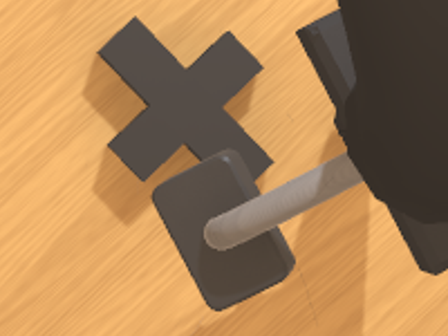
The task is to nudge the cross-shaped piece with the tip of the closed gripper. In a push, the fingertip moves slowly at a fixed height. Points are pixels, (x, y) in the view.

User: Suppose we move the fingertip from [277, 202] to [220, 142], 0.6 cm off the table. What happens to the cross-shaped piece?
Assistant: It slides along with almost no turn.
